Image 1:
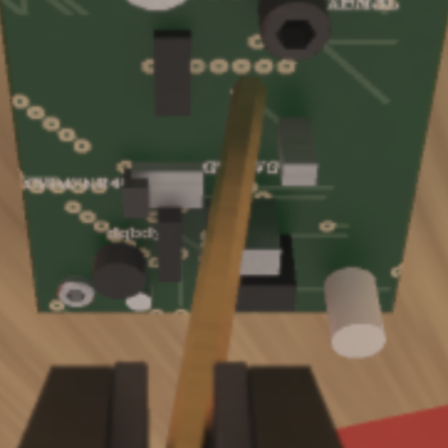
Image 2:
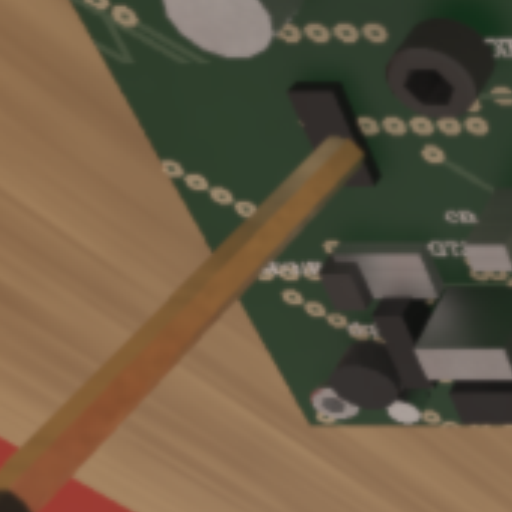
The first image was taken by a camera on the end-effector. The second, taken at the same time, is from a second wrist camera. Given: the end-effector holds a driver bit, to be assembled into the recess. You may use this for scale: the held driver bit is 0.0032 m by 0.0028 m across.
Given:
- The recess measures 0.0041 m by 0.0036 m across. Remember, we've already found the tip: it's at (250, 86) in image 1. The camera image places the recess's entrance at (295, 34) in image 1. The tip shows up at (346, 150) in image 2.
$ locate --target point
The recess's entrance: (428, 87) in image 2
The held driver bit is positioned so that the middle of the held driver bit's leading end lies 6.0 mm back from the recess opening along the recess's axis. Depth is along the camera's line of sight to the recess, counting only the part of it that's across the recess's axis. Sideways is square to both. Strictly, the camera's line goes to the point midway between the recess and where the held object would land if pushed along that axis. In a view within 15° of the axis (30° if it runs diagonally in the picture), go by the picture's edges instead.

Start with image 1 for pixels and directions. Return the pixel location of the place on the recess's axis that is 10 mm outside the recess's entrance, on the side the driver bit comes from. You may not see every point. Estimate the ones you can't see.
(305, 97)

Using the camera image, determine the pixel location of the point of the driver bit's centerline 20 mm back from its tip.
(225, 236)

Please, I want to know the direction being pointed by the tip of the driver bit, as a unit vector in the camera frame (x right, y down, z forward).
[0.15, -0.62, 0.77]

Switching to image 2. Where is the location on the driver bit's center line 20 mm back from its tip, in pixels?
(170, 333)

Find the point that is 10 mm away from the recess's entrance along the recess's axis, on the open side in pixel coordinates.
(377, 163)

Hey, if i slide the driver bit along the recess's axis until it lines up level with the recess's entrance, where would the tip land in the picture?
(378, 105)

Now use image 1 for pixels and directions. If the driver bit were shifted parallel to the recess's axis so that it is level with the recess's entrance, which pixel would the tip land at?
(247, 49)

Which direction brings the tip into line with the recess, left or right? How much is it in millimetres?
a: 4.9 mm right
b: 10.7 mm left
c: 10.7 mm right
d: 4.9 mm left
a

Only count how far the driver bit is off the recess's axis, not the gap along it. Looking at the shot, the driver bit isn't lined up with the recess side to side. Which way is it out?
Left

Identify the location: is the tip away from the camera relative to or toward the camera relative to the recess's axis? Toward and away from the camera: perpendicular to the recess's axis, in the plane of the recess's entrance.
Away

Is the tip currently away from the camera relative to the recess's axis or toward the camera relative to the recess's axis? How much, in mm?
1.1 mm away

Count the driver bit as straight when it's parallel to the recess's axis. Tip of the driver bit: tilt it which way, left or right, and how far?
9° to the left

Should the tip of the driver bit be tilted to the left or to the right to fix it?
The tip should be tilted to the left.
